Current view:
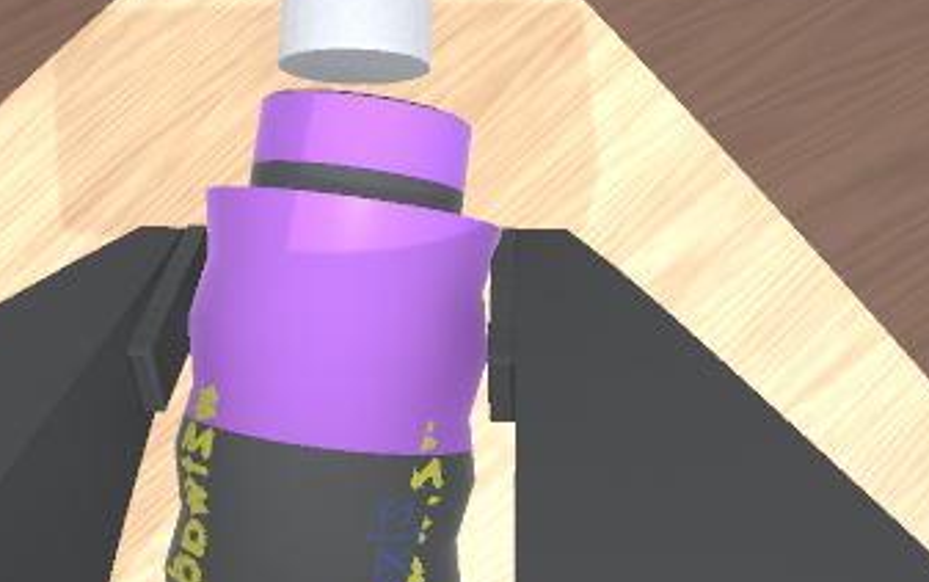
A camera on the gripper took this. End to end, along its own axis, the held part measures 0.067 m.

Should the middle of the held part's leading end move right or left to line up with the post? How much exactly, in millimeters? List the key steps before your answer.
Leading end at (366, 114), post at (354, 67)
Gap along the axis ≈ 3.5 mm
Pushed straight on, it lands at (367, 82)
Its miss has a component of 13.9 px right
Scale that way ≈ 9.86 px/mm
Offset = 13.9 / 9.86 = 1.4 mm
So: 1.4 mm left
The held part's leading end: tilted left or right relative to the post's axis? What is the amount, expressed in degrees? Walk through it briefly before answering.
Leading end at (366, 114)
30 mm back along its center line: (330, 406)
If it were straight, that would be at (364, 408)
The difference has a component of 34.0 px left
At about 9.9 px/mm, that's 34.0 / 9.9 = 3.4 mm
Its back end leans asin(3.4 / 30) = 7° that way, so its leading end points right
So: 7° right
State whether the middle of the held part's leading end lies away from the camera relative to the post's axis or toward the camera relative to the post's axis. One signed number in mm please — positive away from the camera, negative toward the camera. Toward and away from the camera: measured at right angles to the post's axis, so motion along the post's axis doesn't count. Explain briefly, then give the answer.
Leading end at (366, 114), post at (354, 67)
Gap along the axis ≈ 3.5 mm
Pushed straight on, it lands at (367, 82)
Its miss has a component of 14.0 px away from the camera
Scale that way ≈ 2.24 px/mm
Offset = 14.0 / 2.24 = 6.2 mm
So: 6.2
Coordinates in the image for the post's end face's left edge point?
(278, 65)
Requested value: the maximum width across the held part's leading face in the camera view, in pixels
211
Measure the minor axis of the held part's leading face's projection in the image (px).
39
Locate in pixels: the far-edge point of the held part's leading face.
(365, 132)
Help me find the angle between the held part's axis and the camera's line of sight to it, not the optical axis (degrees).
79
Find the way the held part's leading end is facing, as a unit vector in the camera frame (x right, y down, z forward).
[0.11, -0.98, 0.20]
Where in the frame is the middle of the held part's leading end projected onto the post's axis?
(353, 102)
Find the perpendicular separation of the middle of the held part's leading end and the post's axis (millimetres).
6.4
